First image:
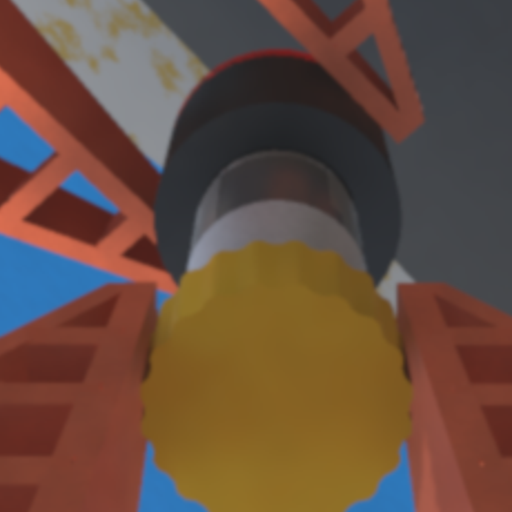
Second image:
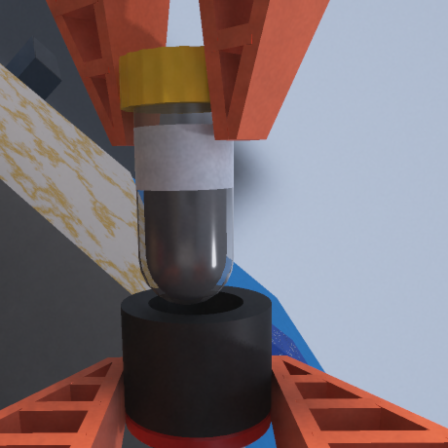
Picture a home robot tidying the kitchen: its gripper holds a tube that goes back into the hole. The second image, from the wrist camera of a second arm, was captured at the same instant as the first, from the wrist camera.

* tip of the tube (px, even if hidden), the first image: (276, 202)
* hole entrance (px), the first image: (277, 221)
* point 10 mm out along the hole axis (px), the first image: (277, 257)
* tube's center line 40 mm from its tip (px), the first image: (276, 382)
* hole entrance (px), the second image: (195, 301)
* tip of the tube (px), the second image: (187, 302)
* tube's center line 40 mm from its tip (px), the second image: (182, 84)
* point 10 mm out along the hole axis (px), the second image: (194, 250)
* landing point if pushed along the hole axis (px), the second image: (187, 304)
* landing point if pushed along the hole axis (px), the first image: (276, 201)

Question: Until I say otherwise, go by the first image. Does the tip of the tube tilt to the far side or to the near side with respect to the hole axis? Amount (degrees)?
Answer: 0°

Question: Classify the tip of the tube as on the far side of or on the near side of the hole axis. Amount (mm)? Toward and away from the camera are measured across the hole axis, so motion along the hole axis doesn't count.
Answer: near side, 3 mm

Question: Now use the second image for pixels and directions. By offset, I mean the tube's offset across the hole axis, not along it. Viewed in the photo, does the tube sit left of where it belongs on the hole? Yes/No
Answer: Yes

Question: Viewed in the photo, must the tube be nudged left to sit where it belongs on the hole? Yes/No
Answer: No
